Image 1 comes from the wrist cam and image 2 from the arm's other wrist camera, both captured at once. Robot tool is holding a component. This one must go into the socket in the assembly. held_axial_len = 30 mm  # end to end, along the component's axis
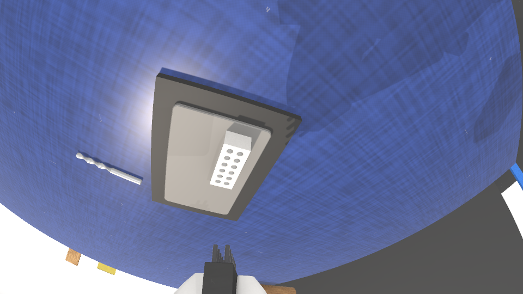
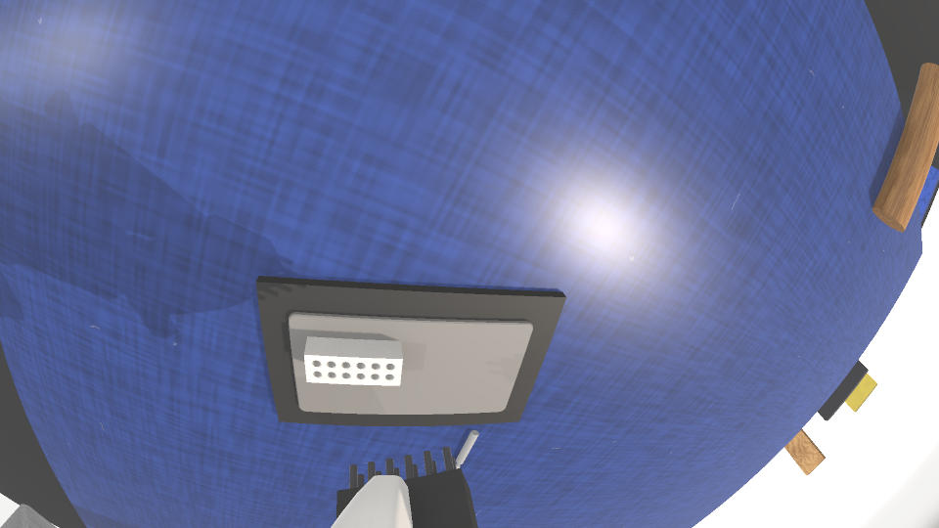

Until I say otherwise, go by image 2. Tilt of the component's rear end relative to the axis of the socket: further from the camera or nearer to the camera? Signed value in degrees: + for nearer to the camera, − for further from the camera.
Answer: 0.6
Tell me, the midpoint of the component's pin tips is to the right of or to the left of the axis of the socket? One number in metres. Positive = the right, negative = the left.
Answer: 0.013
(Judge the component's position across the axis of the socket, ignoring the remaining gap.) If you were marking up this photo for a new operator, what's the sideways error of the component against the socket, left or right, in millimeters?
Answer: Right, 13 mm
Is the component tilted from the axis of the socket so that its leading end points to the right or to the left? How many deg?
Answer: Right, 1.8°
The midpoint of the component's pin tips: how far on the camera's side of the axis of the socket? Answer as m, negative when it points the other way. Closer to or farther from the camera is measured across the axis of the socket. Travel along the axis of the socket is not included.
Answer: 0.005
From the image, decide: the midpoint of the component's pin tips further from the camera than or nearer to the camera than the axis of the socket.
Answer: Nearer
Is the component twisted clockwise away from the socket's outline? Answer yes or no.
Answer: No
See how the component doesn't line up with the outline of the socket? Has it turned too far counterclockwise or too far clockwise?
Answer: counterclockwise
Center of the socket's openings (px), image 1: (228, 169)
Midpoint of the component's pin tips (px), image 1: (225, 255)
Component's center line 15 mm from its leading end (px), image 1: (223, 286)
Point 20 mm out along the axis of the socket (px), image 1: (223, 202)
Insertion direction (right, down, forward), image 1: [0.00, -0.69, 0.72]
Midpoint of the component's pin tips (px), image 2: (401, 463)
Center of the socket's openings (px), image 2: (353, 371)
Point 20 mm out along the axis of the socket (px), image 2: (352, 416)
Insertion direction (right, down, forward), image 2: [-0.20, -0.48, 0.85]
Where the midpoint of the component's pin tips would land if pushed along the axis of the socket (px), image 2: (392, 360)
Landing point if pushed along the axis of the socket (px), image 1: (232, 185)
